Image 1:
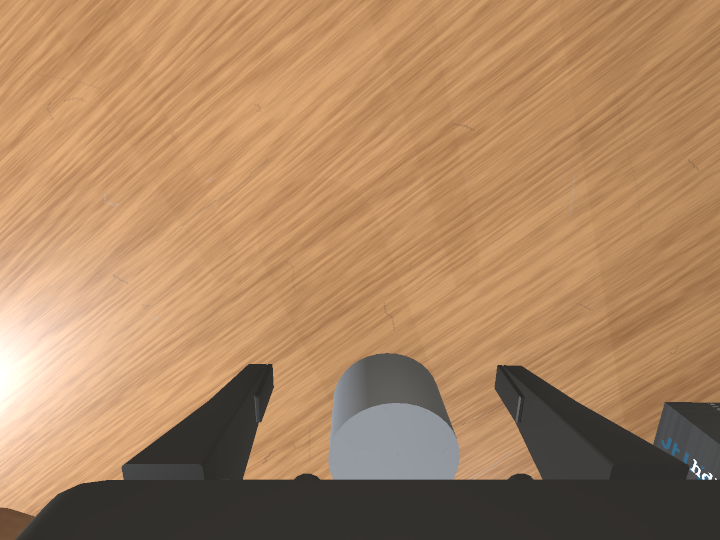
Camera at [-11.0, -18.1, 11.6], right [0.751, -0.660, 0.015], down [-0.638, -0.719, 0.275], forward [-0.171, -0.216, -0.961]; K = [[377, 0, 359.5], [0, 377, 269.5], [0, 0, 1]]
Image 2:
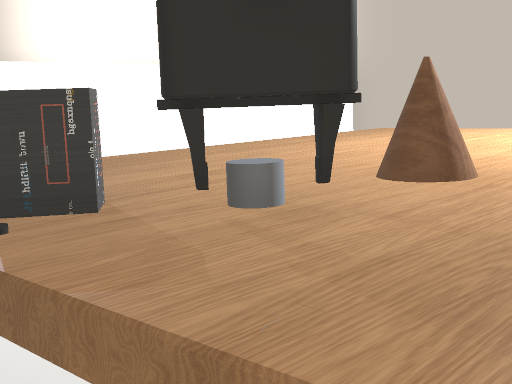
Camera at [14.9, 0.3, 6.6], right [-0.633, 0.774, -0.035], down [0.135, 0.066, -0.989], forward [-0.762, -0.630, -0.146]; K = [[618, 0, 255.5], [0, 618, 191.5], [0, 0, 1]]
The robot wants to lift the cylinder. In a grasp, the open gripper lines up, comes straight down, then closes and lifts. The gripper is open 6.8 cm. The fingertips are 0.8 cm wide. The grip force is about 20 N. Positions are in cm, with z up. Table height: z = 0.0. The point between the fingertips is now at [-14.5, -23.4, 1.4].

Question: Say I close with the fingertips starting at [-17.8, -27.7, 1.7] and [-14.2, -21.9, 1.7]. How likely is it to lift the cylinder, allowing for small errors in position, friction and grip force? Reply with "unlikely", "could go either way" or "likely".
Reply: likely
